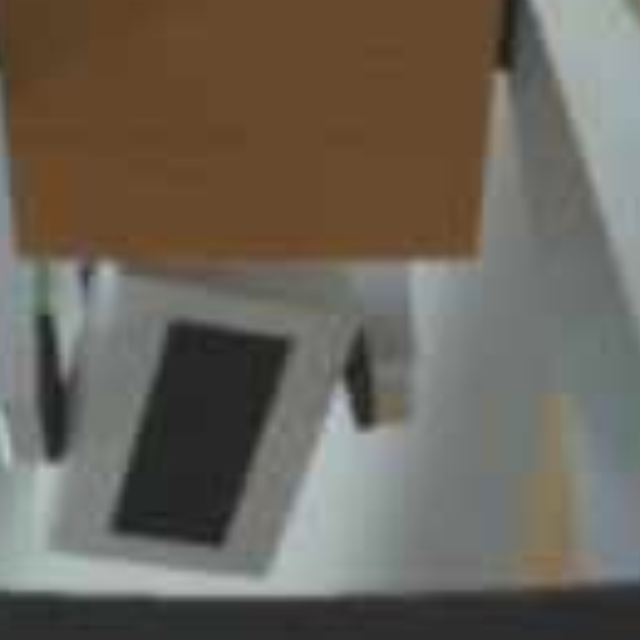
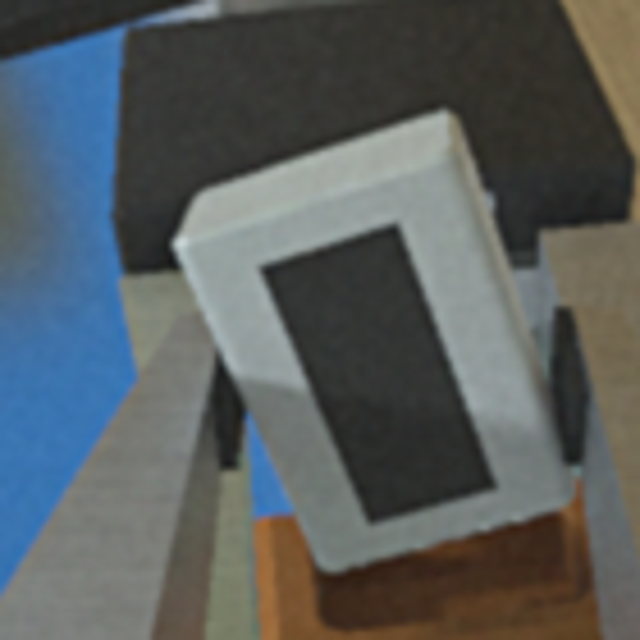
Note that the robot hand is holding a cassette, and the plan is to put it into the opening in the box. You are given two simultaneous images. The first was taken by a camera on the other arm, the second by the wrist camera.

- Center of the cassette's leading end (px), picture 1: (236,258)
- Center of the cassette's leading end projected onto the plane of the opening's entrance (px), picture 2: (449,564)
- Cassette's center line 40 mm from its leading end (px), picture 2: (323,192)
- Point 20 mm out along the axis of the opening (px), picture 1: (237,328)
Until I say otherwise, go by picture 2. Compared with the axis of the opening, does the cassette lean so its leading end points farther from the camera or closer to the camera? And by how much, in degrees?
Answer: Closer, 9°
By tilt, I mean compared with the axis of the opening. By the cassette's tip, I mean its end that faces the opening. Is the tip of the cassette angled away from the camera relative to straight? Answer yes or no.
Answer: no
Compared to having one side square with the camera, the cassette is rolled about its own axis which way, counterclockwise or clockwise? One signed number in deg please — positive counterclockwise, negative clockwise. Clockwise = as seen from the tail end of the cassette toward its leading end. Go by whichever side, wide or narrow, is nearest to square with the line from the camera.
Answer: -11
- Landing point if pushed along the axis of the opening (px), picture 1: (236,195)
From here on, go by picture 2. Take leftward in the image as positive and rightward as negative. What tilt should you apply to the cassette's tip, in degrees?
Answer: 16°
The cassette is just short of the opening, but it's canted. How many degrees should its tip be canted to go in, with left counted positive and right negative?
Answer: +16°
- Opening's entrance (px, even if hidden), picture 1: (236,195)
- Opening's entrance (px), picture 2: (450,564)
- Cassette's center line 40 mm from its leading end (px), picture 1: (155,519)
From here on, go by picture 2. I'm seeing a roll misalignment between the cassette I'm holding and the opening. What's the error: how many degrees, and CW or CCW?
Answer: 7° CW
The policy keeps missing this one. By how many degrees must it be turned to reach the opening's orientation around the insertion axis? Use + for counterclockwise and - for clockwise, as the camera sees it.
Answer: 7°
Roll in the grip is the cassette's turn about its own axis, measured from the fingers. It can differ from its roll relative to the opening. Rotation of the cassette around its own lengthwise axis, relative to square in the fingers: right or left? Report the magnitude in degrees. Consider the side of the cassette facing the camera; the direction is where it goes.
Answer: Left, 2°
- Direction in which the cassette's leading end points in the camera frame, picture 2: [0.33, 0.86, 0.39]
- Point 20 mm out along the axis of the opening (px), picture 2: (444,432)
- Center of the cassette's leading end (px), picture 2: (447,506)
